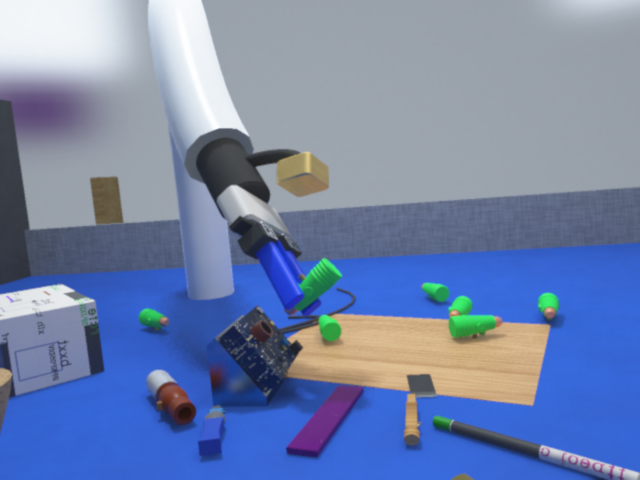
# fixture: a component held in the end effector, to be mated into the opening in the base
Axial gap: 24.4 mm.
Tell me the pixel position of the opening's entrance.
[266, 327]
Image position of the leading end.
[287, 312]
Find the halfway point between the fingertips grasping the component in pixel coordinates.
[303, 306]
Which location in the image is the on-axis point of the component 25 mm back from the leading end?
[307, 292]
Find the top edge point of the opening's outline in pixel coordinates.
[261, 321]
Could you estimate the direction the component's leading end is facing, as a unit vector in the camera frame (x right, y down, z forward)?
[-0.71, 0.70, 0.12]
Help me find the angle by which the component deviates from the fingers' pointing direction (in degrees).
84
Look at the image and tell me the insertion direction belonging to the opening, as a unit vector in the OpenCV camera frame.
[-0.73, 0.65, 0.23]
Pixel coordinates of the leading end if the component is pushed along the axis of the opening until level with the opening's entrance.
[267, 329]
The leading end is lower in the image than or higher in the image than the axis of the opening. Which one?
Lower
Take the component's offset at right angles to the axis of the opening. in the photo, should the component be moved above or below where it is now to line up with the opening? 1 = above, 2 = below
1
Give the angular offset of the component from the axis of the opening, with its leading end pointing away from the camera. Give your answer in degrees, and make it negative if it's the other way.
-6
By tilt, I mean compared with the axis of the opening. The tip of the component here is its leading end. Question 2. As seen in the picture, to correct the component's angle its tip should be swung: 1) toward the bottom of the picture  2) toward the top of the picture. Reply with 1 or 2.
2
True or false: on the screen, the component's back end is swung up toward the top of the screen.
True
